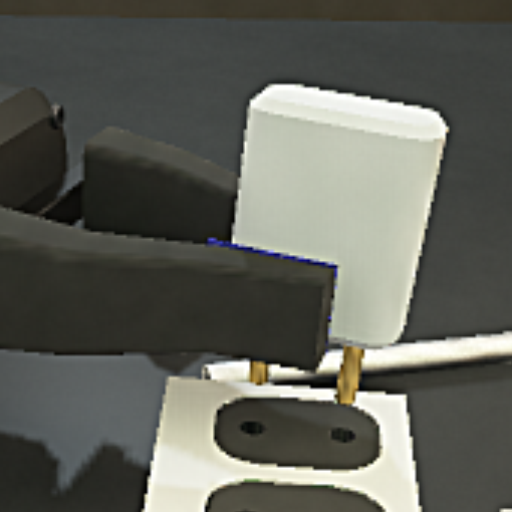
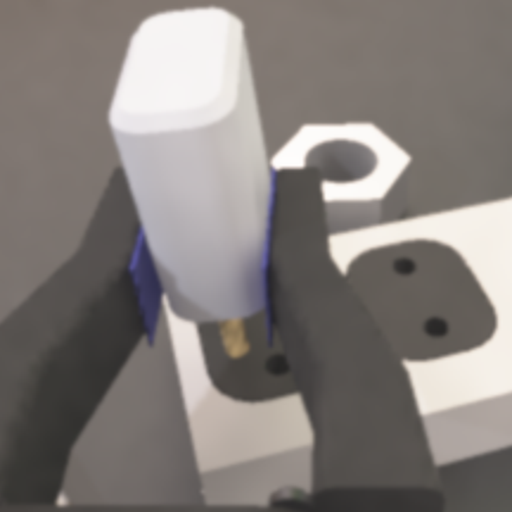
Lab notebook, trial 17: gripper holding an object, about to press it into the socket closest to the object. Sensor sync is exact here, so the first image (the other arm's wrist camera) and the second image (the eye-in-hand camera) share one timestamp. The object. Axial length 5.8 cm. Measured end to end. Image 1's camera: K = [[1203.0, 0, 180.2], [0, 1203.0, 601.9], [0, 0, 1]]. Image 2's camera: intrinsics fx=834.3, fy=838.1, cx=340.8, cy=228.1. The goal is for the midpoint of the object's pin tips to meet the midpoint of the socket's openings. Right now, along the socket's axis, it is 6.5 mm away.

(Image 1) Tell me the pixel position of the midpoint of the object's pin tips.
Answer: [300, 391]

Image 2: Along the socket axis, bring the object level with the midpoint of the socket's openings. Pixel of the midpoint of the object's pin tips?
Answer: [242, 336]

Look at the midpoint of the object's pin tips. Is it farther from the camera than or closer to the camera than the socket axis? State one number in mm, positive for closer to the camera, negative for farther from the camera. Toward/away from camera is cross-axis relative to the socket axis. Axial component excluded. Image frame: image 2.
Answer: 0.8

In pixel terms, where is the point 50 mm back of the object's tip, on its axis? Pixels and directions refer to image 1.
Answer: [342, 148]

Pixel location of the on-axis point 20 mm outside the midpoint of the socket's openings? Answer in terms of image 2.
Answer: [261, 260]

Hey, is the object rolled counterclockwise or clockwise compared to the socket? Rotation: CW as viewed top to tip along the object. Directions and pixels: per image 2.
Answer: Clockwise

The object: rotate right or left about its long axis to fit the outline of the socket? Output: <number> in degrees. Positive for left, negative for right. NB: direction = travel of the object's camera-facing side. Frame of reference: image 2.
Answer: -14

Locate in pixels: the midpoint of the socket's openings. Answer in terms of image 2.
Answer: [267, 330]

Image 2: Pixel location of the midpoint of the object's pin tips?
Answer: [240, 314]

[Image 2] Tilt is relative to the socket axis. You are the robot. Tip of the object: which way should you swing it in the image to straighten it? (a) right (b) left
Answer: b

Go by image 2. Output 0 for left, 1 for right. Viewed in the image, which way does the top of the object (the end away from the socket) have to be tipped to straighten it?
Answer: 1

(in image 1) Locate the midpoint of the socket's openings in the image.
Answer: [297, 431]

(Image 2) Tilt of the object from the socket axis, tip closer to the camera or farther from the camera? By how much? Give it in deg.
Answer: Closer, 2°

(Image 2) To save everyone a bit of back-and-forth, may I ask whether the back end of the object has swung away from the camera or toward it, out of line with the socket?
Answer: Away

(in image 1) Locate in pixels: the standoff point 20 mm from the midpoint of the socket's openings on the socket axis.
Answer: [308, 345]

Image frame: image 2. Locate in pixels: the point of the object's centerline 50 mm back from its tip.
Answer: [188, 100]

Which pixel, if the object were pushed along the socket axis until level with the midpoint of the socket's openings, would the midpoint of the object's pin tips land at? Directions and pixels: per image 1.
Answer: [297, 418]
